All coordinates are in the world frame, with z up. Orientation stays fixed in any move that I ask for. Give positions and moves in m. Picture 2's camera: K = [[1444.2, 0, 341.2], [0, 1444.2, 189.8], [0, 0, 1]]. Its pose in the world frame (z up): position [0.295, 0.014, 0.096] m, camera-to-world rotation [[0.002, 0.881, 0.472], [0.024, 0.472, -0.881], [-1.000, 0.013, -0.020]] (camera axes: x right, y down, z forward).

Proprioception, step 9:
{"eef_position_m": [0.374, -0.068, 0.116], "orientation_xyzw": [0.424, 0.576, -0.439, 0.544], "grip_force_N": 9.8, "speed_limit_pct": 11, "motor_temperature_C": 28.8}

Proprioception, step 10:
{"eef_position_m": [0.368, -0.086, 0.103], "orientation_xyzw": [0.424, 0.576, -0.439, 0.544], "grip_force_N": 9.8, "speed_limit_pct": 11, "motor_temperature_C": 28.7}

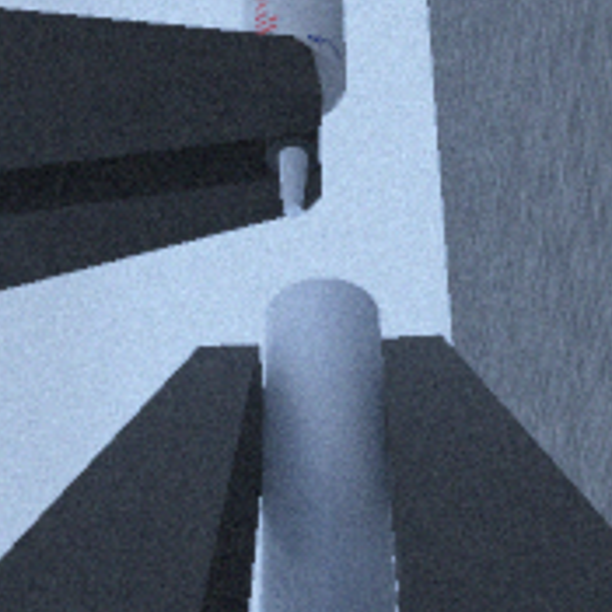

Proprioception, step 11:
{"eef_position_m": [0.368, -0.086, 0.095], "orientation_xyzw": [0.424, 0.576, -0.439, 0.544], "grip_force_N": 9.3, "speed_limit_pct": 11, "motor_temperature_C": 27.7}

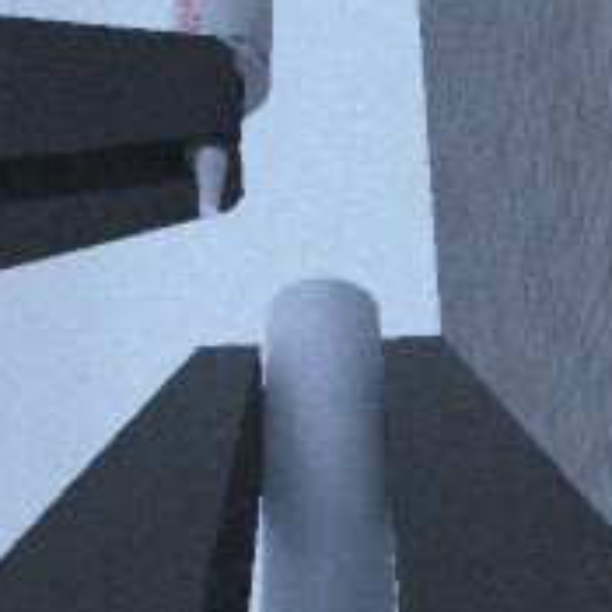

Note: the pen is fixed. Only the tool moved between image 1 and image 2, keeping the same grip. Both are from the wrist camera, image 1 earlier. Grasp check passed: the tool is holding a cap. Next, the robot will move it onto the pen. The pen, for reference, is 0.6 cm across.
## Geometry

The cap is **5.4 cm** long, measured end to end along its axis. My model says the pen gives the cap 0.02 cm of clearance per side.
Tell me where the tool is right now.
[0.368, -0.086, 0.095]

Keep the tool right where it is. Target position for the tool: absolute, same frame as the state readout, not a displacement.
[0.368, -0.086, 0.095]

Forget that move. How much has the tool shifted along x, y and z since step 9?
[-0.006, -0.018, -0.021]
